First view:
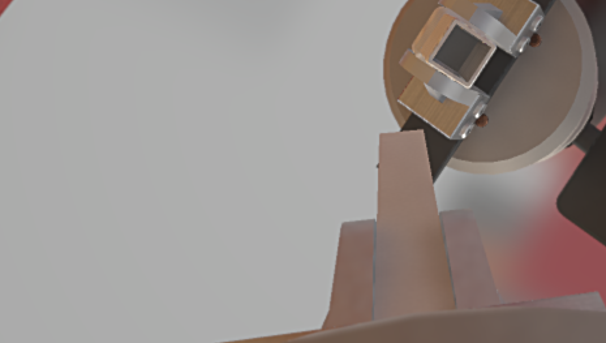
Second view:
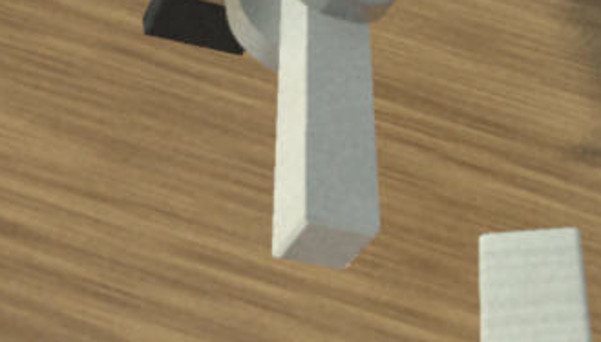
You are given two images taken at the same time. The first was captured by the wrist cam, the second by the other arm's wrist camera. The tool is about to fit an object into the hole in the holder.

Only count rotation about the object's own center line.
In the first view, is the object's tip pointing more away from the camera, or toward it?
Away
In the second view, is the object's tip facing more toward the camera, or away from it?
Toward
